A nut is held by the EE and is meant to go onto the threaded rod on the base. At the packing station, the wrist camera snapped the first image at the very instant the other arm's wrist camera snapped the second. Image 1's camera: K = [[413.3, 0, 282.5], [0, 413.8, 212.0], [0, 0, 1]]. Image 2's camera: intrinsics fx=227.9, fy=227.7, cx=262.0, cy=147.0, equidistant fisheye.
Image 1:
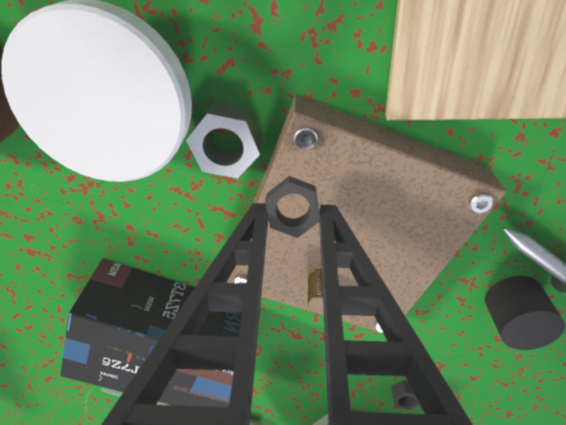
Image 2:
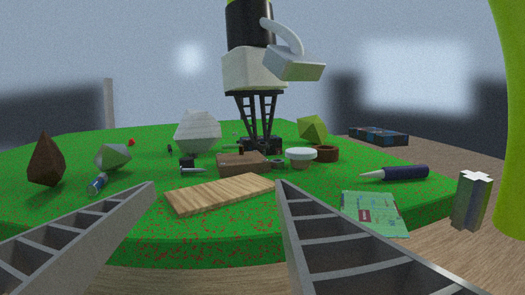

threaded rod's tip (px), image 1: (319, 305)
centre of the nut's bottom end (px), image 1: (293, 202)
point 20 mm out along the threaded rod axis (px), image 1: (320, 359)
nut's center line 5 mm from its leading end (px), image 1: (293, 208)
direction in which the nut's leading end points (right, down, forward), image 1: [0.03, -0.31, 0.95]
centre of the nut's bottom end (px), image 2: (262, 147)
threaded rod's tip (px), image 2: (241, 145)
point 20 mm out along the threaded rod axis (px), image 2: (240, 132)
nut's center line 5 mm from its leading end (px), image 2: (262, 144)
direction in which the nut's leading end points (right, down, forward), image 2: [-0.13, 0.89, 0.44]
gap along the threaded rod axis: 2.2 mm
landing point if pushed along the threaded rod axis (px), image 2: (262, 149)
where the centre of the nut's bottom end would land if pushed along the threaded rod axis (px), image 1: (293, 198)
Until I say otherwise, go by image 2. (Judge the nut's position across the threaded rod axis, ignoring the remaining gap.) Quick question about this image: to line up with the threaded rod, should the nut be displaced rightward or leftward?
It should be displaced leftward.
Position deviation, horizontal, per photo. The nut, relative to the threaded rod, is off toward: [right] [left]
Right
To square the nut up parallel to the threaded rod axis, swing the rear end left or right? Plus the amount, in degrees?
left, 8°
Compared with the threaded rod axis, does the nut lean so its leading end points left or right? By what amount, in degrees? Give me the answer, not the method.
left, 8°
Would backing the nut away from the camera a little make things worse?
No
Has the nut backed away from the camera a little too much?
No
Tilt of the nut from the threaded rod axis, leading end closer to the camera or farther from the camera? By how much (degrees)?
farther, 15°
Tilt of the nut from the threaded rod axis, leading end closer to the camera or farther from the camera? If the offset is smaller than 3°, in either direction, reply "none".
farther
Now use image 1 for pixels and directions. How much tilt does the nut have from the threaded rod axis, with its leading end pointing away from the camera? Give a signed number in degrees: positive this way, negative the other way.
17
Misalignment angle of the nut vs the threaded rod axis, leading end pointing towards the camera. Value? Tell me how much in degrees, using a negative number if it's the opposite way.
-17
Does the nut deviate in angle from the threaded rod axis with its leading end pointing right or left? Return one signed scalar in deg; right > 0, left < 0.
-2
